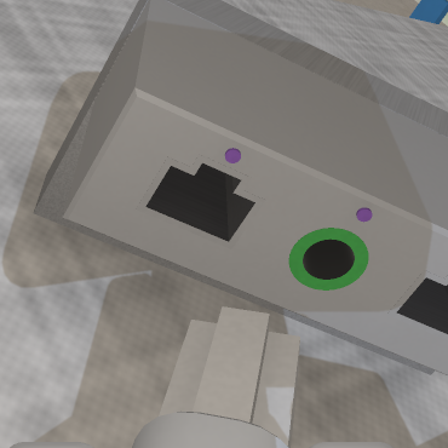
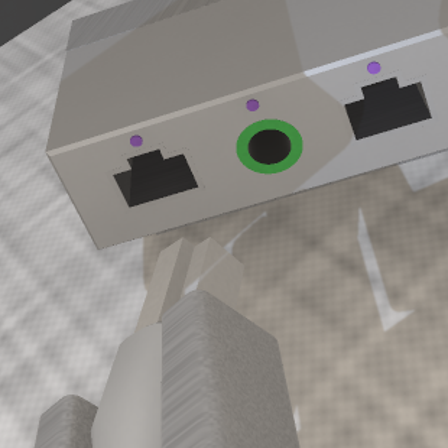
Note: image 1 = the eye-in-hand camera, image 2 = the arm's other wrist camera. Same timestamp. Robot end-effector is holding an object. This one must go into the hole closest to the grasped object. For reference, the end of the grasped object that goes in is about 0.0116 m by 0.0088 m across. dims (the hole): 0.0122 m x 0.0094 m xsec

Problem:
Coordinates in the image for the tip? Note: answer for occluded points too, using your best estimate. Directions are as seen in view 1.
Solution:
(244, 352)
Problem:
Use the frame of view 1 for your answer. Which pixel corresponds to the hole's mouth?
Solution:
(200, 204)
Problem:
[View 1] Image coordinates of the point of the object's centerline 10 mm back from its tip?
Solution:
(228, 427)
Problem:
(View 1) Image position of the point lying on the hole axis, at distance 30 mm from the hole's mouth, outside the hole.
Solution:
(199, 416)
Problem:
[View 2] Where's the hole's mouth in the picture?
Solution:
(155, 180)
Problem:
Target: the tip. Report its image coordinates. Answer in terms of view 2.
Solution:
(200, 266)
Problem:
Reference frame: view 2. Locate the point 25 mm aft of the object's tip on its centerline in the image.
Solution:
(155, 435)
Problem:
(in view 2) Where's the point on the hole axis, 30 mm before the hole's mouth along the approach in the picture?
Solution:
(152, 334)
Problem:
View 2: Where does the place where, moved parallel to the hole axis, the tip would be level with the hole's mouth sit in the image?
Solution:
(196, 178)
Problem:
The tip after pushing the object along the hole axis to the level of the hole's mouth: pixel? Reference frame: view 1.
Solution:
(236, 233)
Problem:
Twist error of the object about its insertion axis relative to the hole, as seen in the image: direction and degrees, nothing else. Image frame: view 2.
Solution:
counterclockwise 28°
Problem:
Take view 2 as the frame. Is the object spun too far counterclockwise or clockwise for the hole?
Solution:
Counterclockwise
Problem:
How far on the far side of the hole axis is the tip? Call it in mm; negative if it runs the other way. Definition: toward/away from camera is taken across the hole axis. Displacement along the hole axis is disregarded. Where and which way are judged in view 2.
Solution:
-0.4
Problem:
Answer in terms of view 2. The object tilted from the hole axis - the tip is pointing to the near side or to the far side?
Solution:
near side
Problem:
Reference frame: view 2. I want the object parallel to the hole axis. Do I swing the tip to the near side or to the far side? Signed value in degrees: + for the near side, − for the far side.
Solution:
-4
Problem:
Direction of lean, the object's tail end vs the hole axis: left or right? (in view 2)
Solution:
left
